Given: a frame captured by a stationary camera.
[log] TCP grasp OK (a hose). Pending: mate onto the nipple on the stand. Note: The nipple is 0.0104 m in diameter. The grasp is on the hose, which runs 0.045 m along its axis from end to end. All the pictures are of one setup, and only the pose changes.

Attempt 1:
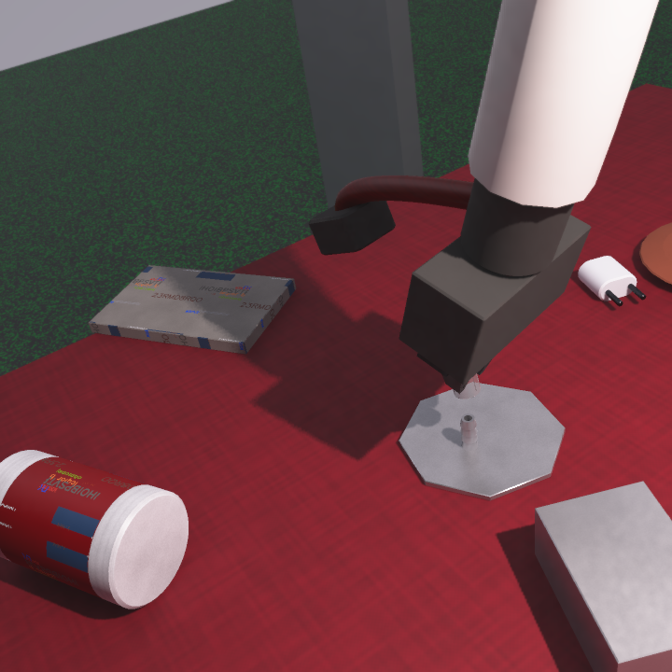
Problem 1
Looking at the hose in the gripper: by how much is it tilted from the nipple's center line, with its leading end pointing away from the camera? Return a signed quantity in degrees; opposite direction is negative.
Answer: -6
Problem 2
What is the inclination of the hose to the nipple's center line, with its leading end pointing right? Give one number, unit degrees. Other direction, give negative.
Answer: 9
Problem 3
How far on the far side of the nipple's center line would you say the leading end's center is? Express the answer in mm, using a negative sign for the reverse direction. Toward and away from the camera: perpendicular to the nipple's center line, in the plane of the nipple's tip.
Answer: 1.8
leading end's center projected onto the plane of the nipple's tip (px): (469, 416)

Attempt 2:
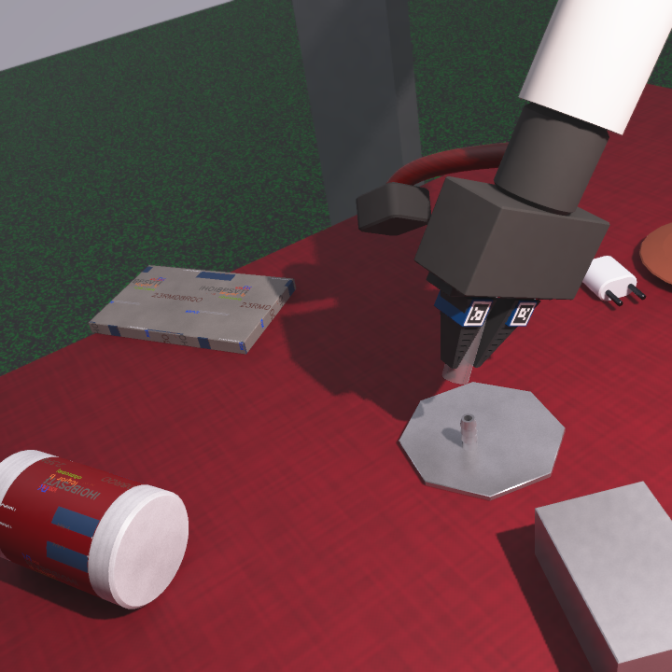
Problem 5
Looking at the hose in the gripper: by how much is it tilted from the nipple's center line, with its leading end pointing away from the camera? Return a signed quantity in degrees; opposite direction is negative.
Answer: -22
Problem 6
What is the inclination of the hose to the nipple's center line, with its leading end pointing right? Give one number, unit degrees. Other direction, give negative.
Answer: -19
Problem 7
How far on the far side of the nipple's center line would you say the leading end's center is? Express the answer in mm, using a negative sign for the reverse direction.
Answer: 3.2
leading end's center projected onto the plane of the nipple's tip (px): (457, 415)

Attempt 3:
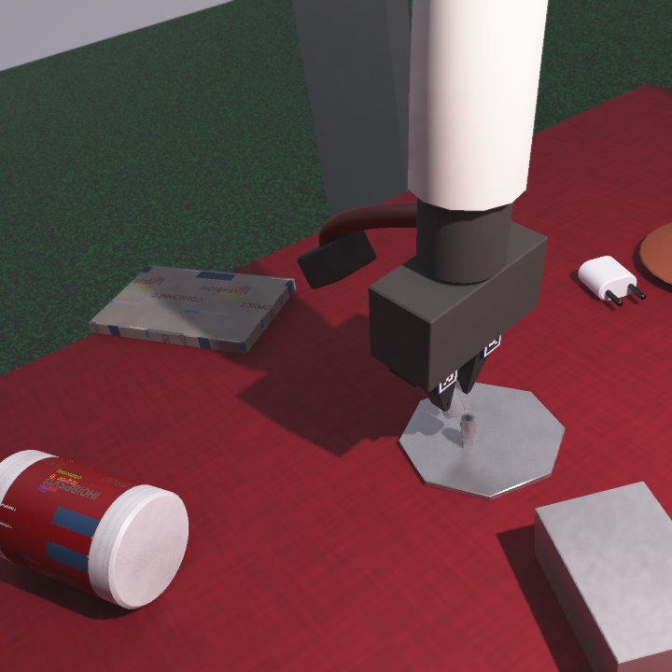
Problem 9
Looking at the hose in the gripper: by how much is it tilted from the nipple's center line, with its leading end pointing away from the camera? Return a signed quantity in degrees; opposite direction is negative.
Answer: -21
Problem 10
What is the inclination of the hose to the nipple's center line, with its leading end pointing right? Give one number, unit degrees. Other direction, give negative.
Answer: 17
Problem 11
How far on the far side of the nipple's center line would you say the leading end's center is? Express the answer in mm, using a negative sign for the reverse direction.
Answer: 1.8
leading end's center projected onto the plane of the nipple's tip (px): (457, 416)

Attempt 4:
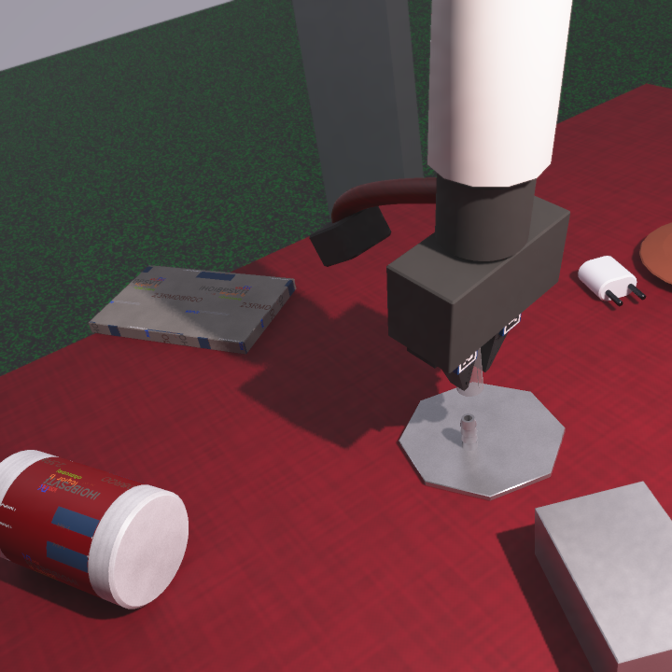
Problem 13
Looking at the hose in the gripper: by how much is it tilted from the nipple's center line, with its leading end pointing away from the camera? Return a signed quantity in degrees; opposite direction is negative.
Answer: 2
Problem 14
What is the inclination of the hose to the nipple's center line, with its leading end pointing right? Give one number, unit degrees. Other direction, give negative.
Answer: 1
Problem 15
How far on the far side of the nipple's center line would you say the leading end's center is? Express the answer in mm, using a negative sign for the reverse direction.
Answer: 7.8
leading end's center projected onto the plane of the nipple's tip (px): (471, 409)

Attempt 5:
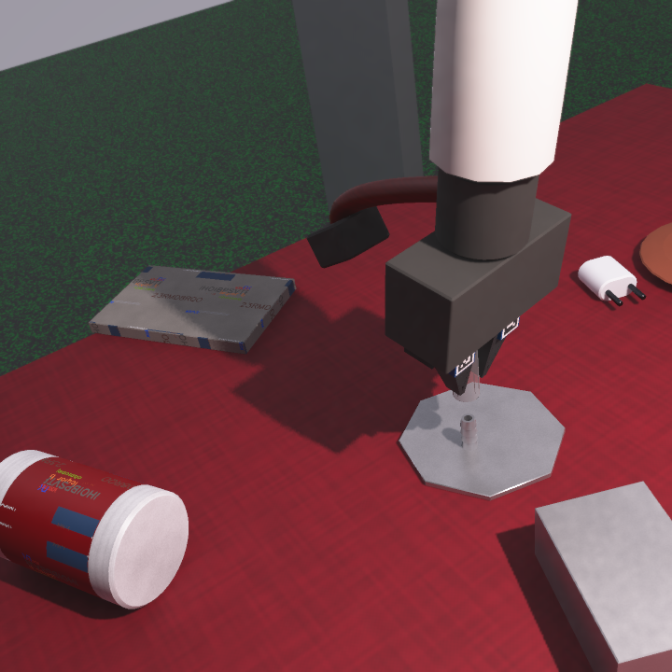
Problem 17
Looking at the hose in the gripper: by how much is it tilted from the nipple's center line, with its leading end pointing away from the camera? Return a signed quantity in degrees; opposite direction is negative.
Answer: 0
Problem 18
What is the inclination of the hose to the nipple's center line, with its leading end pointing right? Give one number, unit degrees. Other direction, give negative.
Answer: 0
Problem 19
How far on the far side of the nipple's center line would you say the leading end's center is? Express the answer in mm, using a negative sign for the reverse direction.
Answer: 0.0
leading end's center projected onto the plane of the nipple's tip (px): (468, 418)

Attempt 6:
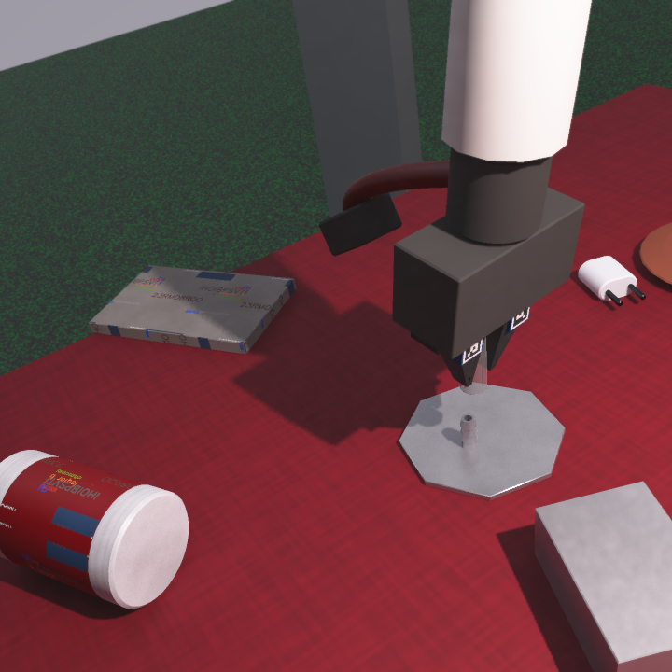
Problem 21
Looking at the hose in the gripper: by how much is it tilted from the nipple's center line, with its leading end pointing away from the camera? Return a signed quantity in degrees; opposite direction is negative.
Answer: -2
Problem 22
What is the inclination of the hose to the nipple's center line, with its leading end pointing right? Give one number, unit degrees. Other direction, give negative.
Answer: -1
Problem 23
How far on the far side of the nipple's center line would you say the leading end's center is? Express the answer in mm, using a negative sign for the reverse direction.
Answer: -1.3
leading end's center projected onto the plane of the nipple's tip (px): (475, 419)

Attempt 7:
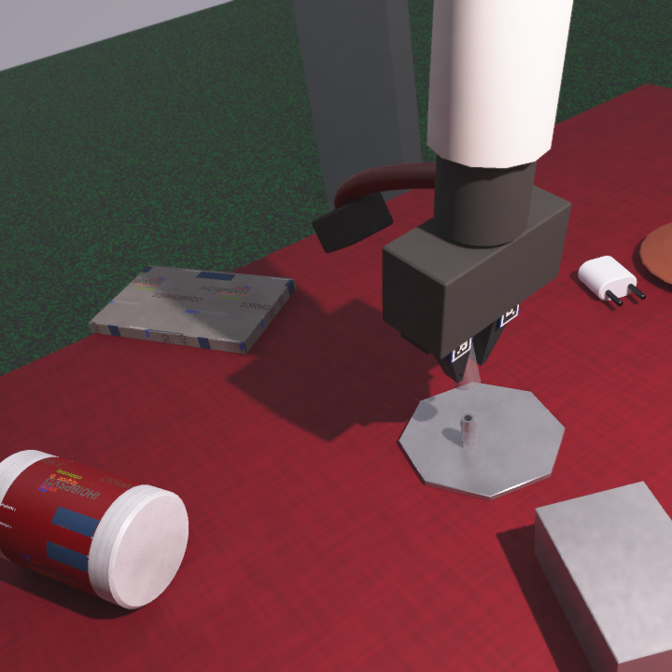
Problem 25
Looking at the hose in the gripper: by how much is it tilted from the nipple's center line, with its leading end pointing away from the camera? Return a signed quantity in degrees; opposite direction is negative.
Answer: -12
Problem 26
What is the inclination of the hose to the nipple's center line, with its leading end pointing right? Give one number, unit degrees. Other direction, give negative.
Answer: 8
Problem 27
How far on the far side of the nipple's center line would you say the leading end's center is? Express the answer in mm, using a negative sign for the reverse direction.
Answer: 3.7
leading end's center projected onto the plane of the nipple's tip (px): (469, 413)

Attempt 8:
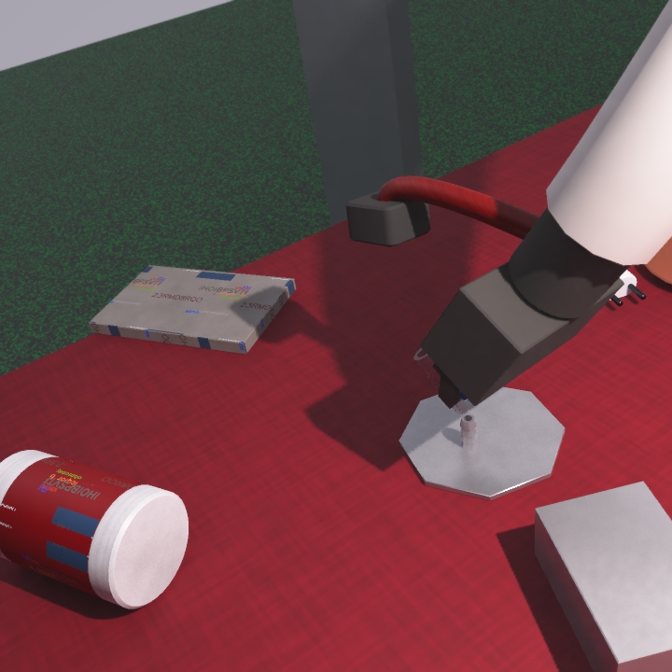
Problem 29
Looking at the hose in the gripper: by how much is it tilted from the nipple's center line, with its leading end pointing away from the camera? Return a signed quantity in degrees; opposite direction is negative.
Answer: -12
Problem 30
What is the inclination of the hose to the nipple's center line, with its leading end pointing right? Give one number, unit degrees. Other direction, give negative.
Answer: 31
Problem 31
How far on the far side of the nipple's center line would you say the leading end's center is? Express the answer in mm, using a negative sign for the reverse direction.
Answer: 0.0
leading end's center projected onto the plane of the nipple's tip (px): (468, 418)
